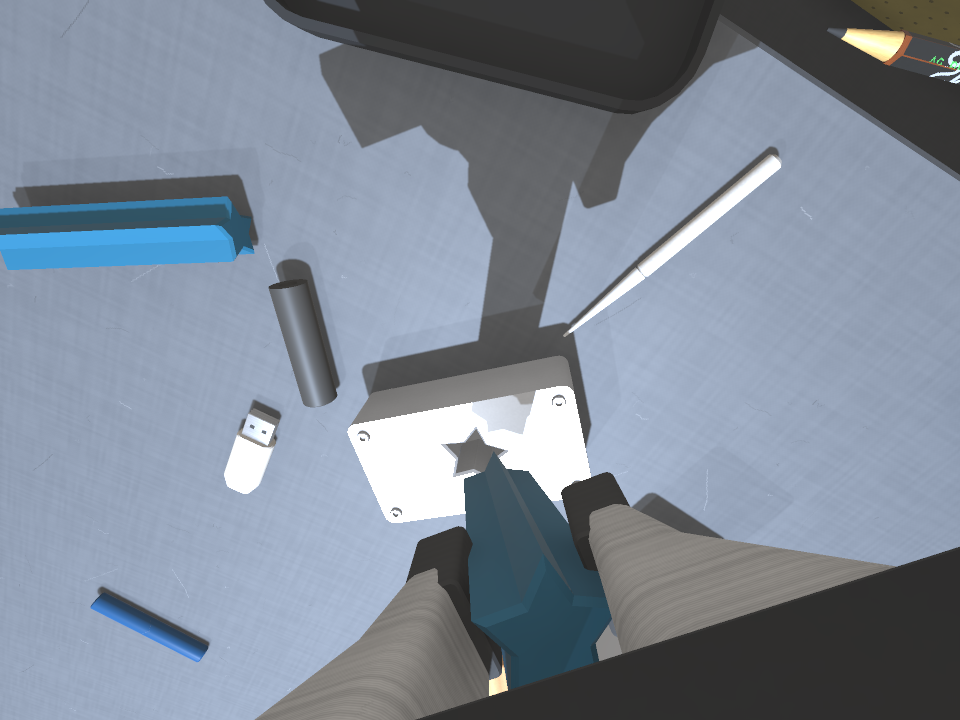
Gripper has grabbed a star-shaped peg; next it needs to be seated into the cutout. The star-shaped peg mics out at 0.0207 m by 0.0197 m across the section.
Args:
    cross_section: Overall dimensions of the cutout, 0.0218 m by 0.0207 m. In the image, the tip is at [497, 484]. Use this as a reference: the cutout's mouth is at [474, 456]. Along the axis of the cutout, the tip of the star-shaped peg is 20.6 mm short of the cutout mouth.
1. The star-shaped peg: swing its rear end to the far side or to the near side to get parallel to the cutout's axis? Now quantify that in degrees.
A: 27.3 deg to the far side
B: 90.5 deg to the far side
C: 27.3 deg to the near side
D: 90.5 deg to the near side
A
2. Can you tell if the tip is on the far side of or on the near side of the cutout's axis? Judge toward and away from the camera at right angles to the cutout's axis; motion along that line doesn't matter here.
near side
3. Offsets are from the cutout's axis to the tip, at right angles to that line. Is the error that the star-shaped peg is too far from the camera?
No
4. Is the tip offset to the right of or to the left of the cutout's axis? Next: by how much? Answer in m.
0.0089 m right
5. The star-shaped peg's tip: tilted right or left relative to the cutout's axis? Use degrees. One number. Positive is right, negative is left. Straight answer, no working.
-5.0
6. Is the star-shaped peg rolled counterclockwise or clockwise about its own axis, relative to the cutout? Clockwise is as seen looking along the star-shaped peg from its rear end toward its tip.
counterclockwise
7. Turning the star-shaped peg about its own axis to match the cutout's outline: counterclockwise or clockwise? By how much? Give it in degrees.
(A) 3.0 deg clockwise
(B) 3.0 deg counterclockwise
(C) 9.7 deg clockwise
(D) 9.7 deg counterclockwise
C
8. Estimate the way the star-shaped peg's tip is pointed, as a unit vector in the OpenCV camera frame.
[-0.06, 0.02, 1.00]
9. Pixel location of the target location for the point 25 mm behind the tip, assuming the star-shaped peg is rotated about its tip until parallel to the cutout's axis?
[491, 545]
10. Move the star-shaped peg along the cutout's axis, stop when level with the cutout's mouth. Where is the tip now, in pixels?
[500, 446]
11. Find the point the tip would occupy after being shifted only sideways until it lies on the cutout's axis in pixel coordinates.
[467, 494]
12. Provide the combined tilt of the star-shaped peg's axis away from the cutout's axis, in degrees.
27.7
